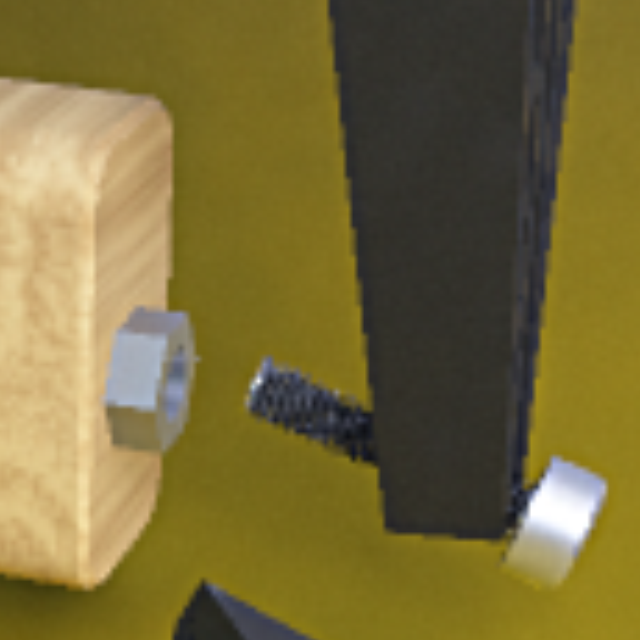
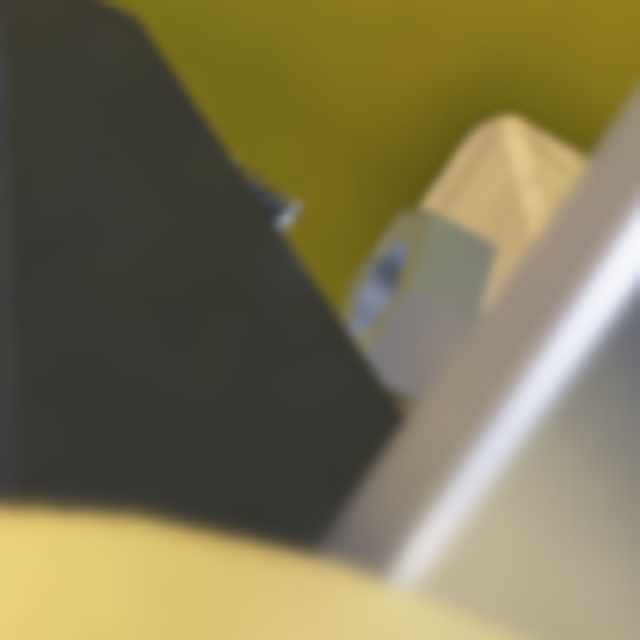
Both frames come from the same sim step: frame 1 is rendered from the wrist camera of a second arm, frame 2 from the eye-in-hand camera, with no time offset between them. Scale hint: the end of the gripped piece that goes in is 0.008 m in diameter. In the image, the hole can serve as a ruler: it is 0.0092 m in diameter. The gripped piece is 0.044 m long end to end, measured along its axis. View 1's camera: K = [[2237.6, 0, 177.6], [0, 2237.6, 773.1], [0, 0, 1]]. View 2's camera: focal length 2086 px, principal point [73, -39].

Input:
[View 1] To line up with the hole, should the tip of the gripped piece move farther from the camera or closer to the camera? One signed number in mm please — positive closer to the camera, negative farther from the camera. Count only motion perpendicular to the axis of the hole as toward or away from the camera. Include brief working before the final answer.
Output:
View 1: tip at [255, 384], hole at [175, 384]
View 2: tip at [278, 240], hole at [378, 287]
Let g be the gap along the axis, d the offset away from view 1's camera, and s the offset downward in view 1
s ≈ -1.5 mm
In view 1 it looks 9.8 mm out along the axis: 0.96 g + 0.26 d = 9.8
In view 2 it looks 0.6 mm across the axis (down is positive): 0.71 d - 0.71 s = 0.6
Solving: g = 10.4 mm, d = -0.7 mm
So: -0.7

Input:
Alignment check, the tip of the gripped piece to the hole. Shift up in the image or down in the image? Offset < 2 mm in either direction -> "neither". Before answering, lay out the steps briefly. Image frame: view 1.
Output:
Tip at [255, 384], hole at [175, 384]
Gap along the axis ≈ 10.3 mm
Pushed straight in, it lands at [176, 372]
Its miss has a component of 12.0 px up in the image
Scale that way ≈ 8.1 px/mm
Offset = 12.0 / 8.1 = 1.5 mm
So: neither

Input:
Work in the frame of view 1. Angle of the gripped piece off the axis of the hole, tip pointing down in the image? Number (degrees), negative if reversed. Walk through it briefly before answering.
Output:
Tip at [255, 384]
30 mm back along its center line: [475, 488]
If it were straight, that would be at [494, 420]
The difference has a component of 70.0 px down in the image
At about 8.3 px/mm, that's 70.0 / 8.3 = 8.4 mm
Its rear end leans asin(8.4 / 30) = 16° that way, so its tip points up in the image
So: -16

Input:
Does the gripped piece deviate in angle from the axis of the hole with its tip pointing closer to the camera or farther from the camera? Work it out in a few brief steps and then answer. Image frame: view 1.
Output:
If it were straight, the gripped piece would be seen about 77° from end-on
It's seen about 85° from end-on
Its rear end leans 85 - 77 = 8° farther from the camera, so its tip points closer to the camera
So: closer

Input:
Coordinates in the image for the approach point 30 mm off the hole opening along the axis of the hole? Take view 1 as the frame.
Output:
[409, 420]

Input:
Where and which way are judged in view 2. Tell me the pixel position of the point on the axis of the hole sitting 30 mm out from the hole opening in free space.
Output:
[85, 125]

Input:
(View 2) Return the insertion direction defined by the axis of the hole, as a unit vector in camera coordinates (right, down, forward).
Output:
[0.87, 0.49, 0.08]

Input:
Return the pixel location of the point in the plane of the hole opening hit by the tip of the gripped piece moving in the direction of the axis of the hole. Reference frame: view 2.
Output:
[379, 296]

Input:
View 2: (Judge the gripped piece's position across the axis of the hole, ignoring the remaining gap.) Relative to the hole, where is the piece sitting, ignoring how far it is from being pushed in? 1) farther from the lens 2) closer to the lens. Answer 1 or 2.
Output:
2

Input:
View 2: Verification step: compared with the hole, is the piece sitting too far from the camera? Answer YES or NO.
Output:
NO
